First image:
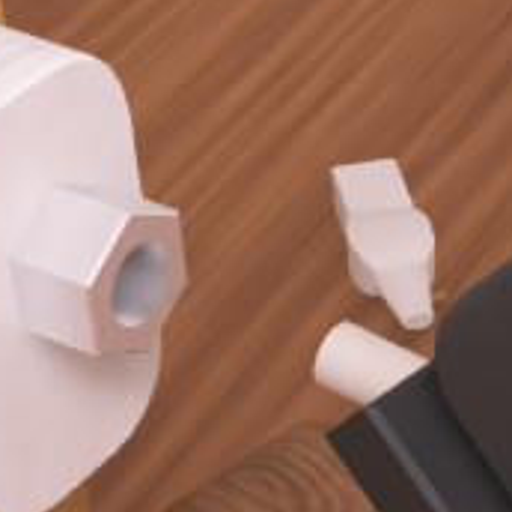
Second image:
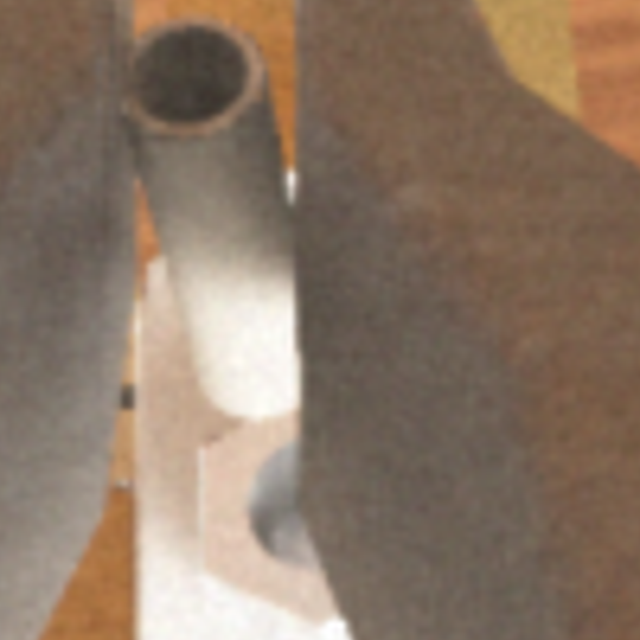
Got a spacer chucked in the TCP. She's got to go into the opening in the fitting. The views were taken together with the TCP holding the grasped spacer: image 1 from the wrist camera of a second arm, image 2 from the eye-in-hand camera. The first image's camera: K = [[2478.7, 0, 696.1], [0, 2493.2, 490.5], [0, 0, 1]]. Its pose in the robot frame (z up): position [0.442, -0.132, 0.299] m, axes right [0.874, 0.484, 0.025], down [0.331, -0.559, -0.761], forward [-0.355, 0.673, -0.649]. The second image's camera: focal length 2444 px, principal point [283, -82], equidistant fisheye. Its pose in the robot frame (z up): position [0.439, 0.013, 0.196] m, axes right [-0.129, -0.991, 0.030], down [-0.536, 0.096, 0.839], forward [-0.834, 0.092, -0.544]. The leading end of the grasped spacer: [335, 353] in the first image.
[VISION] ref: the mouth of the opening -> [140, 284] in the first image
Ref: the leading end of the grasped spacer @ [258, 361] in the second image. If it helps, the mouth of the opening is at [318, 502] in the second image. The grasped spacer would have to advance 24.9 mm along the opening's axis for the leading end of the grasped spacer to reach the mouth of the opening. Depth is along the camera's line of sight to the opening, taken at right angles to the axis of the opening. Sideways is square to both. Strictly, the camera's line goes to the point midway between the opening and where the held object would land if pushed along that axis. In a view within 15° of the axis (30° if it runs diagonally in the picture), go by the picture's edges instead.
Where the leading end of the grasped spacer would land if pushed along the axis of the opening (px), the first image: [140, 282]
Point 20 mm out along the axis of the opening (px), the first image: [295, 340]
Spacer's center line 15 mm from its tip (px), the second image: [225, 223]
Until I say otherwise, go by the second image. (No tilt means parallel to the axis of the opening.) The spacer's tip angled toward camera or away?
toward
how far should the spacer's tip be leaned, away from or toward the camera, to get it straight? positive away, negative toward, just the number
+4°
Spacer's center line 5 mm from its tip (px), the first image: [374, 373]
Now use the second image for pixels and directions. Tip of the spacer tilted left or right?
Left
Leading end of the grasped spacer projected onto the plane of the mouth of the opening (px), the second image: [318, 505]
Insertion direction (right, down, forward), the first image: [-0.88, -0.32, 0.34]
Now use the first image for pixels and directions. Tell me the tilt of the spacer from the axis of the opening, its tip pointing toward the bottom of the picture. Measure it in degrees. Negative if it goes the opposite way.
-6
